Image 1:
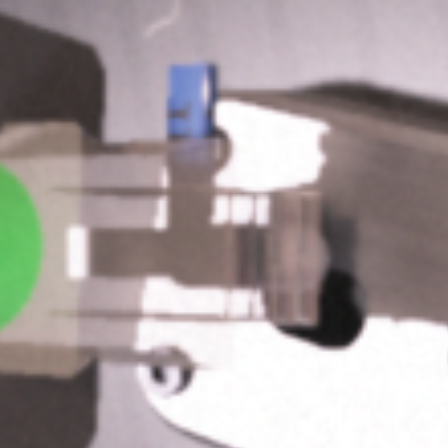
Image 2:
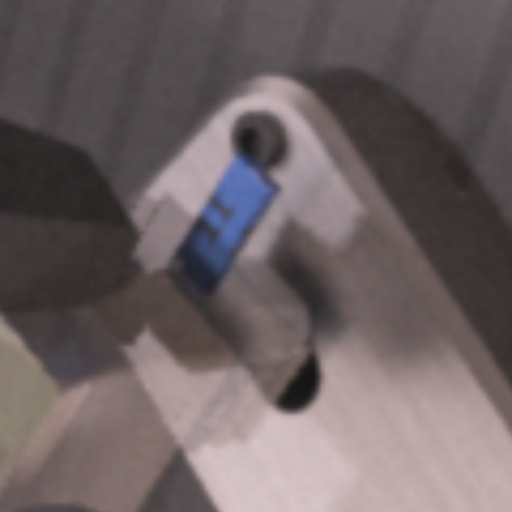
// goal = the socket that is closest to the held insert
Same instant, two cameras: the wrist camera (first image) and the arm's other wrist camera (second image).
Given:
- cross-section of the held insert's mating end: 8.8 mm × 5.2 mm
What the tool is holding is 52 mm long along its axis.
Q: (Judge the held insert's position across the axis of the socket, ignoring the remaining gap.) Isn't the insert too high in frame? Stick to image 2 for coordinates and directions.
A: Yes
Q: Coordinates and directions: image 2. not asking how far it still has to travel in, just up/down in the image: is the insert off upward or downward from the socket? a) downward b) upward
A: b
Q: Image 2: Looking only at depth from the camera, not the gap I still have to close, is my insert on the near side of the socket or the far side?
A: It's on the near side.
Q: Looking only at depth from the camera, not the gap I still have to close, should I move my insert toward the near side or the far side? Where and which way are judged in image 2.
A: Toward the far side.
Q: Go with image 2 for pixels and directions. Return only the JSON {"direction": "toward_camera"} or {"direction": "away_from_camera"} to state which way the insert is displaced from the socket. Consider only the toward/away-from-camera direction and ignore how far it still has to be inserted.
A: {"direction": "toward_camera"}
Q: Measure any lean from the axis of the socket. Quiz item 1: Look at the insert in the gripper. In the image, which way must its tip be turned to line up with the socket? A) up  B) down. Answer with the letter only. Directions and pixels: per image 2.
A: A
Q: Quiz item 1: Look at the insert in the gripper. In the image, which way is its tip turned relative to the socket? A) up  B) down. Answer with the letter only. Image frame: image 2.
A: B
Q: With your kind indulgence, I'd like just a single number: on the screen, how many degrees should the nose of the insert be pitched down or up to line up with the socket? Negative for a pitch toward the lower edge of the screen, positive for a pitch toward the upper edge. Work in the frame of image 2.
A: +3°
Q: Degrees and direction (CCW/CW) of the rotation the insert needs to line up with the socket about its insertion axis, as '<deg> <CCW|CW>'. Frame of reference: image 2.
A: 13 CW
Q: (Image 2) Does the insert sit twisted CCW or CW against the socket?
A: It sits twisted 13° CCW.
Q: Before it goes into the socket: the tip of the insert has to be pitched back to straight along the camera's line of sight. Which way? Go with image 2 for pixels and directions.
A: Toward the lens
